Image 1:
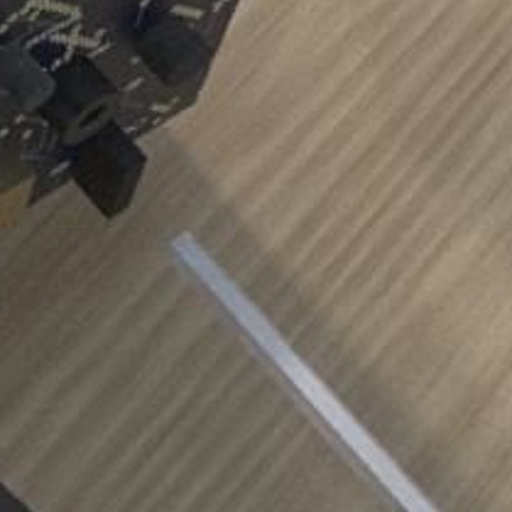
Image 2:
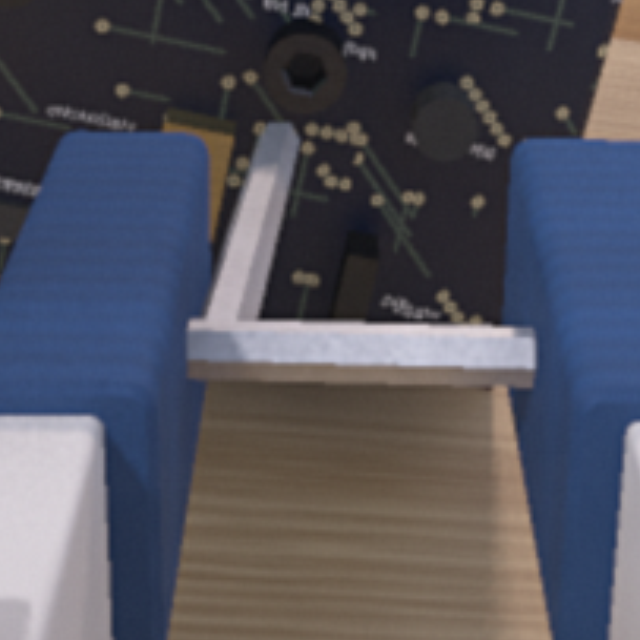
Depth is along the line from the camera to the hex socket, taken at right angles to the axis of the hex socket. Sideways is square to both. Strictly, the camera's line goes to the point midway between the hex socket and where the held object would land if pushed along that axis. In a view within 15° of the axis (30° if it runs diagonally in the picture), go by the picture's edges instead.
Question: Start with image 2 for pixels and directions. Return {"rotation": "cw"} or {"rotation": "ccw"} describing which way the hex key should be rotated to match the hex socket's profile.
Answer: {"rotation": "cw"}

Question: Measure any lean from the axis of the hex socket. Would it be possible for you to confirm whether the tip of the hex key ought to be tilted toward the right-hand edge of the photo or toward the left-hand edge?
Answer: It ought to be tilted toward the left-hand edge.

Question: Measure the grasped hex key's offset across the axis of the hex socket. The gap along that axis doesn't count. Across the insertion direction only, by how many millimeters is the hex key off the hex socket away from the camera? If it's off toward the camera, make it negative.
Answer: +1.3 mm

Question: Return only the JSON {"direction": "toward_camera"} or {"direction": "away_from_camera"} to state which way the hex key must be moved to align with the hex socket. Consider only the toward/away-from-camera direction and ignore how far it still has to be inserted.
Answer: {"direction": "toward_camera"}

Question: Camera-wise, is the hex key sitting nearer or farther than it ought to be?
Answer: farther

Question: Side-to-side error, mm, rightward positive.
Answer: -1.6 mm

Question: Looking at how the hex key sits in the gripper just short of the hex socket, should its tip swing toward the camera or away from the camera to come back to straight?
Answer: Its tip should swing 6° toward the camera.
